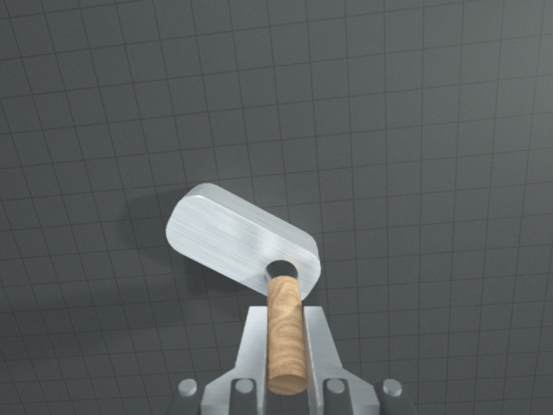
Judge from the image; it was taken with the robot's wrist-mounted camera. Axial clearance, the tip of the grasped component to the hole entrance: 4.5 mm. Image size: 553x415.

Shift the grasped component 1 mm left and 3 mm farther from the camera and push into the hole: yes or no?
No. That move goes the wrong way. Tilt the grasped component's tail end 3.7° left and 19.4° closer to the camera, pivoting on its tip. Shift the grasped component 1 mm left and 3 mm closer to the camera. Then slide it straight in.
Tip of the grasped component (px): (283, 287)
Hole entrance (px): (280, 275)
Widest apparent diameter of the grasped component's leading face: 32 px
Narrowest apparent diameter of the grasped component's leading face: 21 px
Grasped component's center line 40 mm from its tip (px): (287, 376)
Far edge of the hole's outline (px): (280, 290)
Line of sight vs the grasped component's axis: 49.6°
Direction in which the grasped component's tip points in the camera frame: [-0.01, -0.60, 0.80]
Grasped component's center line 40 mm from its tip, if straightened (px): (281, 349)
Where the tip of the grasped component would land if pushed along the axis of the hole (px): (283, 281)
